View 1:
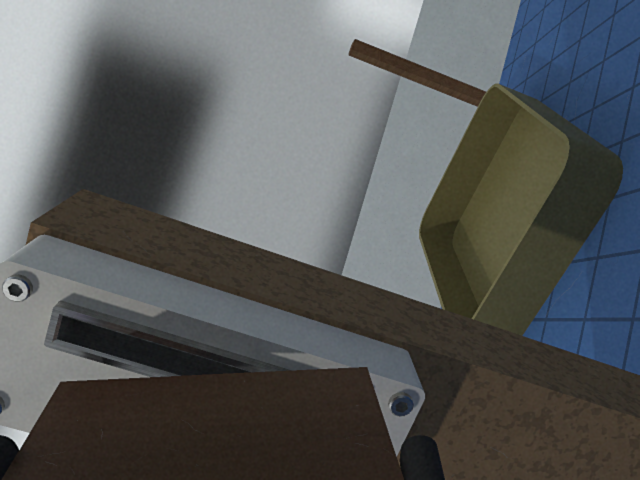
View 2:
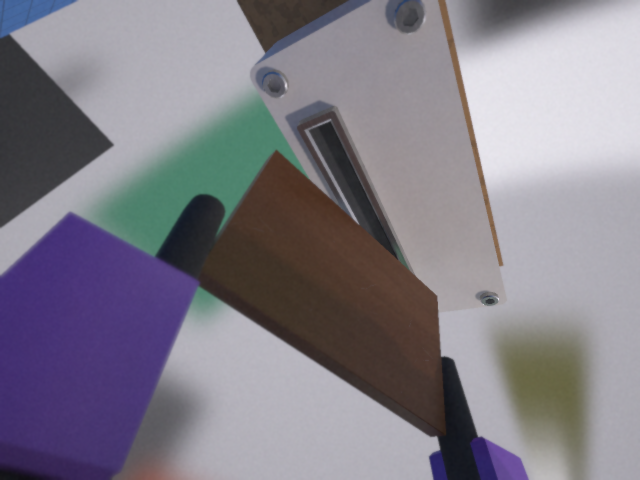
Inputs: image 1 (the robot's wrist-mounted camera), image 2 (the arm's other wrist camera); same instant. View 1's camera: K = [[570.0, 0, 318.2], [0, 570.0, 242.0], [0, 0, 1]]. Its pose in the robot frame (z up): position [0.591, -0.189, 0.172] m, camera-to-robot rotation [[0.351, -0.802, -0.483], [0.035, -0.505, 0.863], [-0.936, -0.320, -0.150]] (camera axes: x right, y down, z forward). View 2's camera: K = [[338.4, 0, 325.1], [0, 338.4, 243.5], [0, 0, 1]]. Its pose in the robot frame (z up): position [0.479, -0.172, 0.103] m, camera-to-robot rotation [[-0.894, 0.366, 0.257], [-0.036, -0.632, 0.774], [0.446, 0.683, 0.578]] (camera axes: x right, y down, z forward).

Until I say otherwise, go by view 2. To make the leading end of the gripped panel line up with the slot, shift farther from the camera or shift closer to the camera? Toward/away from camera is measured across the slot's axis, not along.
Farther
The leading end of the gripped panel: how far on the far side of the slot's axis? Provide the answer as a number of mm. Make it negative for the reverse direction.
-1.5
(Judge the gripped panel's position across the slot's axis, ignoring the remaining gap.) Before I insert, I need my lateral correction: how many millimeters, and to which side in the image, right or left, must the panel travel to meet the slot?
2.6 mm, right
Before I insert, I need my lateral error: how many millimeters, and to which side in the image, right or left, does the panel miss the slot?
2.6 mm, left
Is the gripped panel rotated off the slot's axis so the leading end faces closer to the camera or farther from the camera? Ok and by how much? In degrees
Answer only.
Farther, 2.5°
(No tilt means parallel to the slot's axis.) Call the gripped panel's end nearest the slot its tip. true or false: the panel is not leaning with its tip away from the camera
false
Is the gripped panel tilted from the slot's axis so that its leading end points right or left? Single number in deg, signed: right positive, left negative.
1.5
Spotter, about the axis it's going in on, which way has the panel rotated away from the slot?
Counterclockwise
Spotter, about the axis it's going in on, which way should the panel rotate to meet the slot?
Clockwise
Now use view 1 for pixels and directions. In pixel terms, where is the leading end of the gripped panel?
(218, 381)
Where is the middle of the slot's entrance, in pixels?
(208, 373)
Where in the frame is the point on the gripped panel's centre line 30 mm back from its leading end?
(205, 474)
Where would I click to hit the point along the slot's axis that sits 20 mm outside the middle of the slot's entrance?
(194, 425)
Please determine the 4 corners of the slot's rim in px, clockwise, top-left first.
(61, 317), (351, 403), (342, 424), (55, 340)
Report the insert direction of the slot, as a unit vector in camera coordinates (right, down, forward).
[-0.05, -0.31, 0.95]
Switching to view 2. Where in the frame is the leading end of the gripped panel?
(361, 234)
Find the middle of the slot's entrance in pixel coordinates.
(371, 228)
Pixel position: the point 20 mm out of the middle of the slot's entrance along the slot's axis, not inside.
(365, 277)
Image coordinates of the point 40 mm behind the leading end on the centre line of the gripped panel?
(339, 356)
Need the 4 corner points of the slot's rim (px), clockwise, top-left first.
(307, 131), (329, 122), (414, 295), (398, 297)
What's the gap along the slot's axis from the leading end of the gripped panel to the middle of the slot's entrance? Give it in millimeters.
5.0 mm
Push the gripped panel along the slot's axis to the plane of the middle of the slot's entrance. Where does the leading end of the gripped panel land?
(363, 223)
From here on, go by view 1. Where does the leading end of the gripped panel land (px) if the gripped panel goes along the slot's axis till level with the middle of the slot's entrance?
(220, 370)
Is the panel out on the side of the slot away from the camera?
No
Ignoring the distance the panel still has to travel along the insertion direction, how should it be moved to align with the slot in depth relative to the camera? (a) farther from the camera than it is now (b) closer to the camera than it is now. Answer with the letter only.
a
